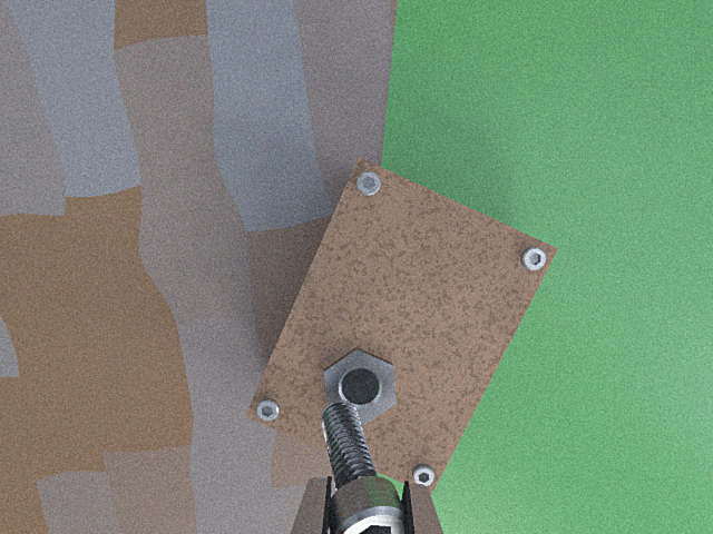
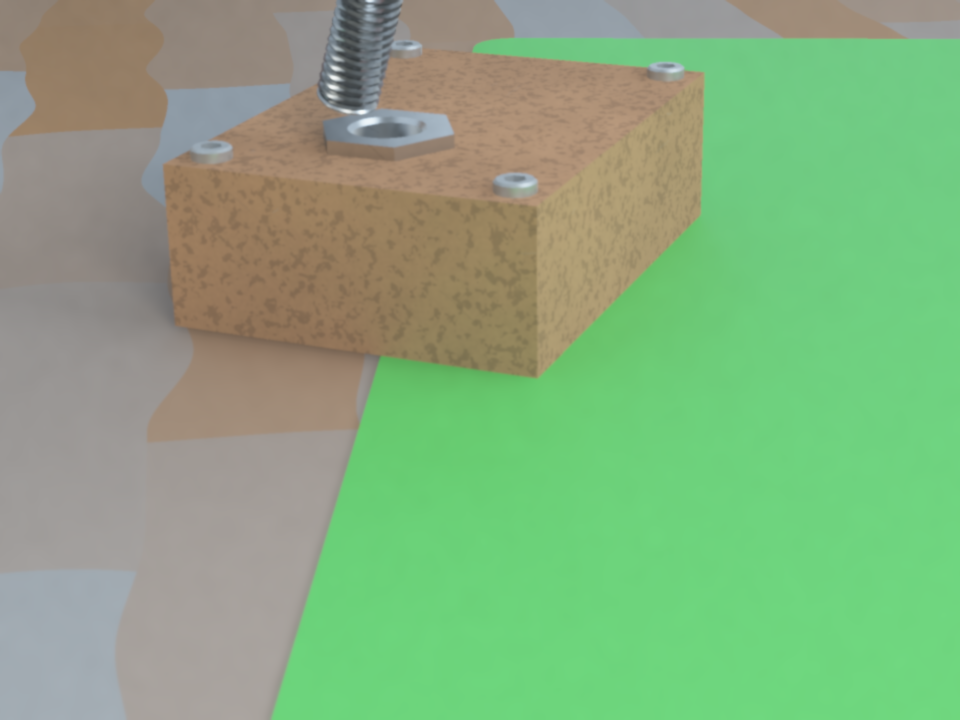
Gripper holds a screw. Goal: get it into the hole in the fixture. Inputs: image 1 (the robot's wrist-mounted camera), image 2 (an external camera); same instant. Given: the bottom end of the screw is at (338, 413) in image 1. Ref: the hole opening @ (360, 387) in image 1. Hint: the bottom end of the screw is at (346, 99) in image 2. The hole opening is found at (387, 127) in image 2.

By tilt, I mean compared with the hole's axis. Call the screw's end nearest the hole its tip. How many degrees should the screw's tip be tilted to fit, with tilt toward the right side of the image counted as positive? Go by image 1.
14.8°
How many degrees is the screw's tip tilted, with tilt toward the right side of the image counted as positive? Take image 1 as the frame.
-14.8°
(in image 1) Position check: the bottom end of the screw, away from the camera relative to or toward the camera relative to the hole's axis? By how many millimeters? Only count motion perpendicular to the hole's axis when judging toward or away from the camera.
Away, 4.9 mm
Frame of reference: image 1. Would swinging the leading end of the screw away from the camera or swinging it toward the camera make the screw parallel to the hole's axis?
Away
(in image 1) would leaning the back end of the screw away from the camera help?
no
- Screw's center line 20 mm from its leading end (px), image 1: (355, 476)
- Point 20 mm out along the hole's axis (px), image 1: (360, 424)
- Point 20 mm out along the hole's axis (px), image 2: (383, 1)
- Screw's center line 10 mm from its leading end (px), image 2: (359, 43)
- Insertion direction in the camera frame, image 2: [0.01, 0.93, 0.38]
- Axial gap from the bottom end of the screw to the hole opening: 5.9 mm
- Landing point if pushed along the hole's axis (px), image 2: (348, 136)
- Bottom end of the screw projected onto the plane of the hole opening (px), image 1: (339, 403)
